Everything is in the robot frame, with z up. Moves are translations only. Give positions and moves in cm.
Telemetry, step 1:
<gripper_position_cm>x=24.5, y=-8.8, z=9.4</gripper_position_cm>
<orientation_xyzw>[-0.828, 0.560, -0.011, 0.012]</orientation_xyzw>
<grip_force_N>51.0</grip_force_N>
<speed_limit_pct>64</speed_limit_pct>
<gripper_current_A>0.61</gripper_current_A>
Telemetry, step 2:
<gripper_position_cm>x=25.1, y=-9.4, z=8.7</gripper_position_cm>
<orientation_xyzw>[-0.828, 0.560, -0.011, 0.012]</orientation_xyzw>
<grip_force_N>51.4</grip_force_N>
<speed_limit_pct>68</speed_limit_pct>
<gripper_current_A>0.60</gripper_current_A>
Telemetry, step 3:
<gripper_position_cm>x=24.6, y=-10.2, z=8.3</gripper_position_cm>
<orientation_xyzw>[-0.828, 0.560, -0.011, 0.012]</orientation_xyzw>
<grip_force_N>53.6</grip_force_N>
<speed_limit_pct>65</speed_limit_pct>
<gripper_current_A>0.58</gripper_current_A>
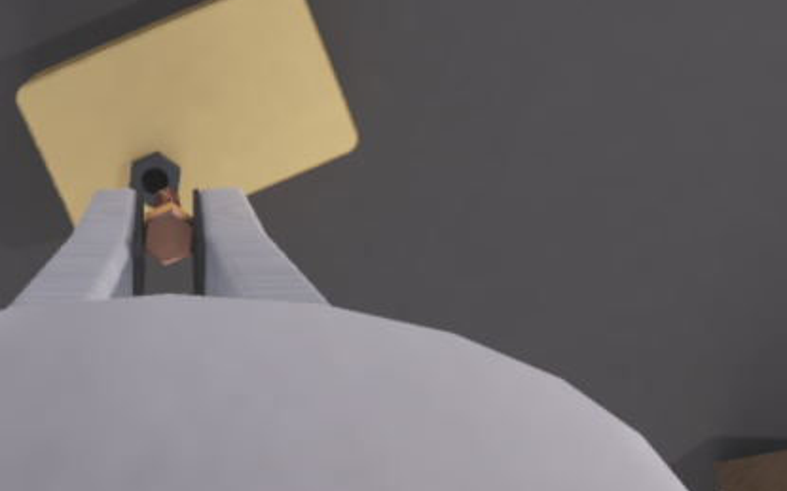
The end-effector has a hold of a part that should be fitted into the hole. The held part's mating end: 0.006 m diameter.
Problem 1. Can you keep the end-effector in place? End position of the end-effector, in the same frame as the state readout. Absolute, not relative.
x=24.6, y=-10.2, z=8.3
